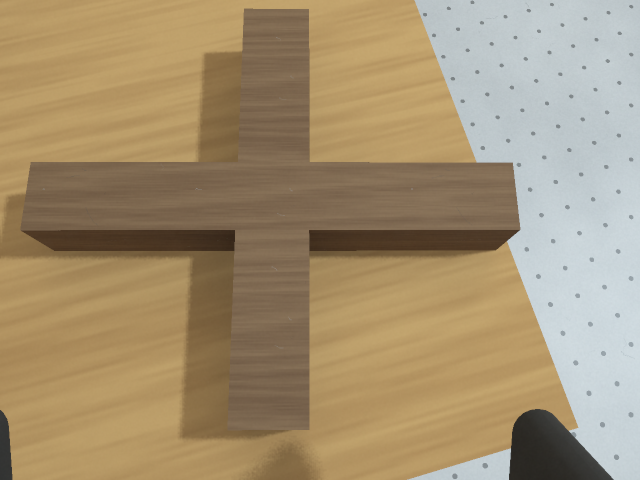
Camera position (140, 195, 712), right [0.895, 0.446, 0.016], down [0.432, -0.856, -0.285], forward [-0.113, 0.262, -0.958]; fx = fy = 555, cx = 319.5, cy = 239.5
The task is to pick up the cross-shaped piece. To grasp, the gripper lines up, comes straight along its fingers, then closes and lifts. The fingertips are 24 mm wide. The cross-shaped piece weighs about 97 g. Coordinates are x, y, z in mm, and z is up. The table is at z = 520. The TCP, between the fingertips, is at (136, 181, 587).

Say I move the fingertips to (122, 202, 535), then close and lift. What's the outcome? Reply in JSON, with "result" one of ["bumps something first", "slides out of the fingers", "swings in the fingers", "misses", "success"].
{"result": "success"}
